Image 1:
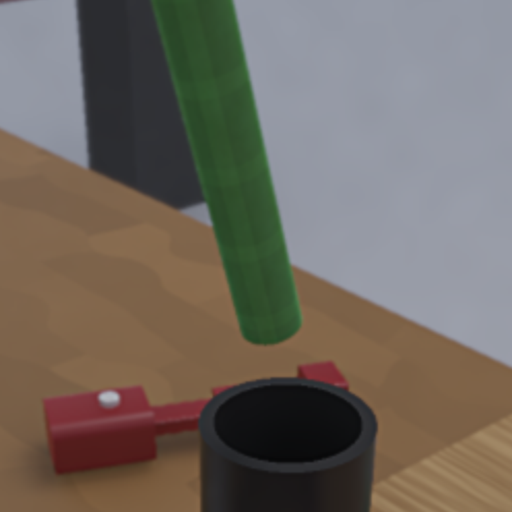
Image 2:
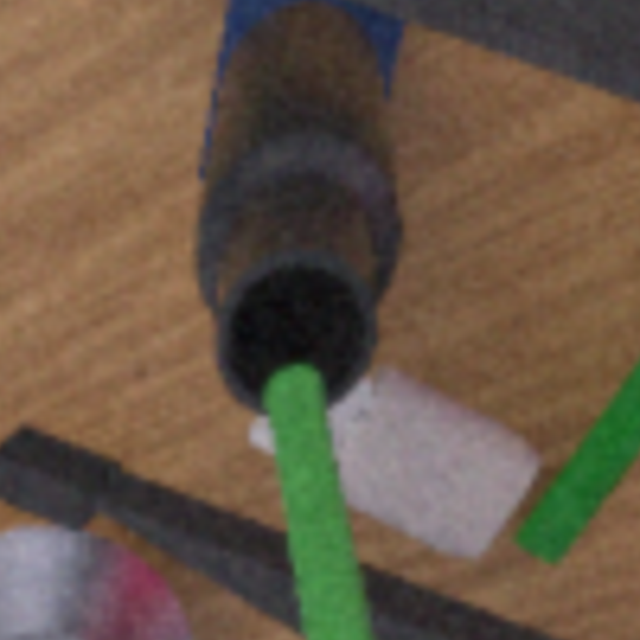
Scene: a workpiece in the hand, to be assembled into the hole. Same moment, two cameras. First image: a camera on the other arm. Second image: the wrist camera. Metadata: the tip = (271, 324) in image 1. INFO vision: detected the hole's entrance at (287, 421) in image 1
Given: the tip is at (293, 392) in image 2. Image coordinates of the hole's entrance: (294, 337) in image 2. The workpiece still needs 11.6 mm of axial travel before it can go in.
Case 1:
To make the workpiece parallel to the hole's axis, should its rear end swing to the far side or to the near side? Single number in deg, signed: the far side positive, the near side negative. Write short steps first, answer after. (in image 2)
Tip at (293, 392)
30 mm back along its center line: (327, 571)
If it were straight, that would be at (291, 502)
The difference has a component of 76.7 px to the far side
At about 9.75 px/mm, that's 76.7 / 9.75 = 7.9 mm
Its rear end leans asin(7.9 / 30) = 15° that way, so its tip points to the near side
=> -15
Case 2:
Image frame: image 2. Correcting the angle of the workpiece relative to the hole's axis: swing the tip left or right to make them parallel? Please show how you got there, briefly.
Tip at (293, 392)
30 mm back along its center line: (327, 571)
If it were straight, that would be at (291, 502)
The difference has a component of 37.7 px right
At about 10.24 px/mm, that's 37.7 / 10.24 = 3.7 mm
Its rear end leans asin(3.7 / 30) = 7° that way, so its tip points left
=> Right
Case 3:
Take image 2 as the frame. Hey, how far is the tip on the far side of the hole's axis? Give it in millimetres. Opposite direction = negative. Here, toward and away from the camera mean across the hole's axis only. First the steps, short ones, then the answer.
Image 2: tip at (293, 392), hole at (294, 337)
Image 1: tip at (271, 324), hole at (287, 421)
Let g be the gap along the axis, d the offset away from image 2's camera, and s the offset to the right in image 2
s ≈ 0.0 mm
In image 2 it looks 5.5 mm out along the axis: 0.3 g + 0.95 d = 5.5
In image 1 it looks 9.5 mm out along the axis: 0.85 g - 0.2 d - 0.49 s = 9.5
Solving: g = 11.7 mm, d = 2.1 mm
=> 2.1
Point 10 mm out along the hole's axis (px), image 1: (290, 336)
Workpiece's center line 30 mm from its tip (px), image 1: (200, 32)
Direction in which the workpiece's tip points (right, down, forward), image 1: [0.21, 0.68, 0.71]
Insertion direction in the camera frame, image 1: [0.00, 0.83, 0.56]
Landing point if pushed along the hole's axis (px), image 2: (294, 356)
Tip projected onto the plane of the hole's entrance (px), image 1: (269, 424)
